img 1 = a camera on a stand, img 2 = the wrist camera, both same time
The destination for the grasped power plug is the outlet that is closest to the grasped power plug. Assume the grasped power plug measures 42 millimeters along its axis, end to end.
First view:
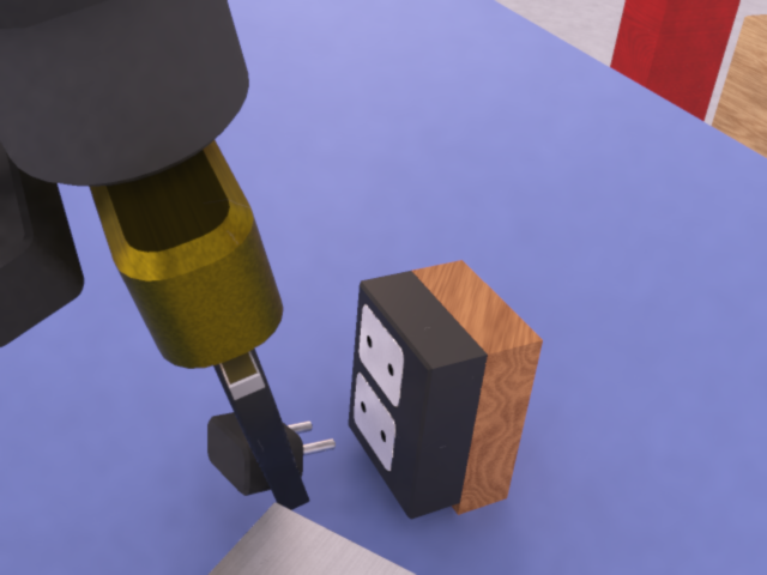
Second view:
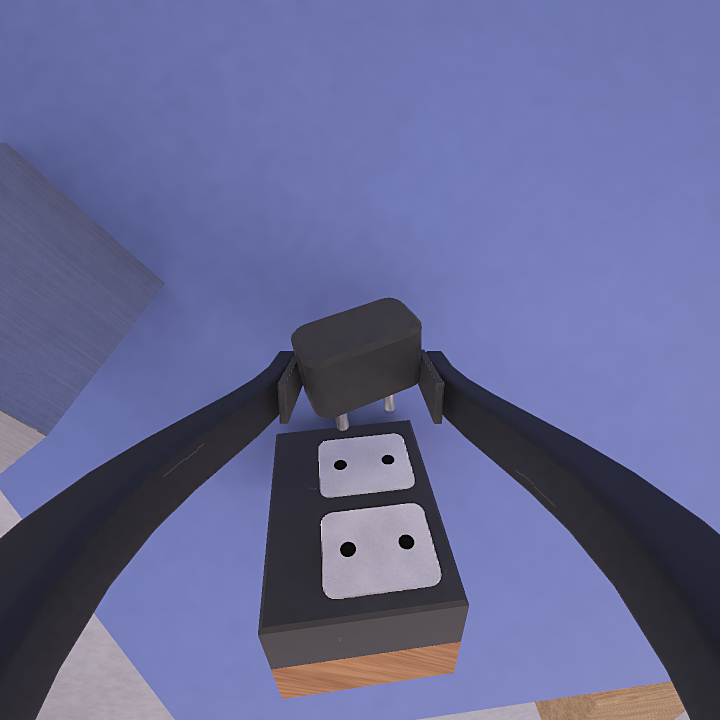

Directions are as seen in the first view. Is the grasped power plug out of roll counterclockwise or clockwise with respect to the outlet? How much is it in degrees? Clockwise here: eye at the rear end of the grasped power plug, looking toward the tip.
counterclockwise, 17°
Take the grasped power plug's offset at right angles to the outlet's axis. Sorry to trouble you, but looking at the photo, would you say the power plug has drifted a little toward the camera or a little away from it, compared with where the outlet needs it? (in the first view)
away
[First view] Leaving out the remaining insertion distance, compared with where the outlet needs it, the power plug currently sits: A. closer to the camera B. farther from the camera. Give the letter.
B
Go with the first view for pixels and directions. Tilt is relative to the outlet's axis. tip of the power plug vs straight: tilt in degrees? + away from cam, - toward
+9°
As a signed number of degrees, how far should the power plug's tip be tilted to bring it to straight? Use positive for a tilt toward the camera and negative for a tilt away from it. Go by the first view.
+9°
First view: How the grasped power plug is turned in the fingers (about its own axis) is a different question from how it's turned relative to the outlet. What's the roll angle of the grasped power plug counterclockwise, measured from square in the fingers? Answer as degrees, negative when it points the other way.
24
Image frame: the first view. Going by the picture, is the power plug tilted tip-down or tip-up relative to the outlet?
tip-down
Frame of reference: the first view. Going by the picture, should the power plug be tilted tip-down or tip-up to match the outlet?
tip-up
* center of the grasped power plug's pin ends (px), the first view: (321, 434)
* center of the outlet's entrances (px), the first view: (373, 421)
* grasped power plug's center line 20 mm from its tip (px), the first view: (277, 444)
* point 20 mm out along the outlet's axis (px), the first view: (329, 433)
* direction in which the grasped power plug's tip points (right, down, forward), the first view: [0.83, -0.10, 0.54]
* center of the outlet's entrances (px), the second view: (364, 462)
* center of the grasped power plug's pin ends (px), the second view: (366, 417)
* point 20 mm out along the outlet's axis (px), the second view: (362, 424)
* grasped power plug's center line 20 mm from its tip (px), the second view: (362, 379)
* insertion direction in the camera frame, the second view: [0.04, 0.84, 0.54]
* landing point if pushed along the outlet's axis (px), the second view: (368, 459)
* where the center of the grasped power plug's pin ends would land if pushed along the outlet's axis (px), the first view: (371, 421)
